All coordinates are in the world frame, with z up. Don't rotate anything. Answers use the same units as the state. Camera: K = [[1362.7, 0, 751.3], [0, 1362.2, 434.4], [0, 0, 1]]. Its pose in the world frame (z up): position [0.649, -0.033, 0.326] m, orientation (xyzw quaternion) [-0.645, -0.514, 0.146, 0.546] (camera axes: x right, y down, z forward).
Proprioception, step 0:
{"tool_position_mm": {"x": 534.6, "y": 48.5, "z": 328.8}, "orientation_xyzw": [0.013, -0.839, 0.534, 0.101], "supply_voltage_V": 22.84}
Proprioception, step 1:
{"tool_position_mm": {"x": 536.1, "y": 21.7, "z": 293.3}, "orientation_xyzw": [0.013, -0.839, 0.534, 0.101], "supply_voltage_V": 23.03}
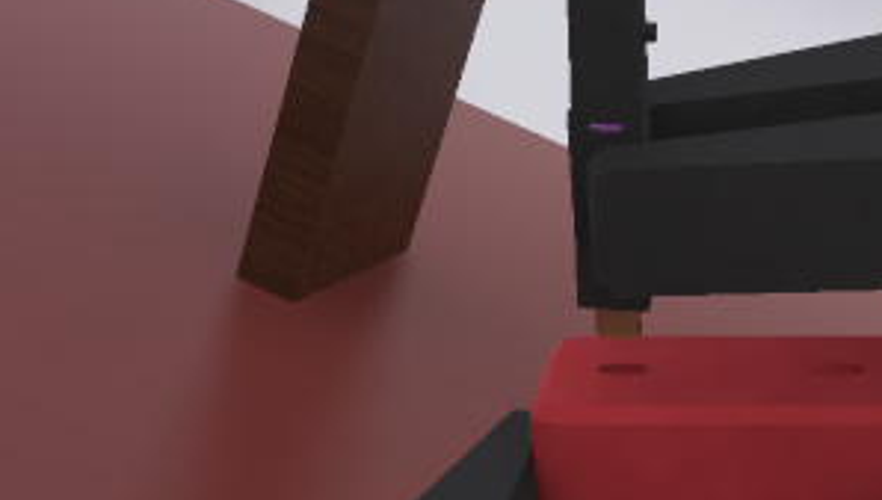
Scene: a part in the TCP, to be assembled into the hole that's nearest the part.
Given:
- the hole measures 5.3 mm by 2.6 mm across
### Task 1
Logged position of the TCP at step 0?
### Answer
{"x": 534.6, "y": 48.5, "z": 328.8}
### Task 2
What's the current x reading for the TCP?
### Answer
536.1 mm
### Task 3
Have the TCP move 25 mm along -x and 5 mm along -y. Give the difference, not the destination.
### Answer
{"x": -25.0, "y": -5.0, "z": 0.0}
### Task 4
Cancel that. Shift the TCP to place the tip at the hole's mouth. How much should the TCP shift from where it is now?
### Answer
{"x": 2.7, "y": 0.6, "z": -2.6}
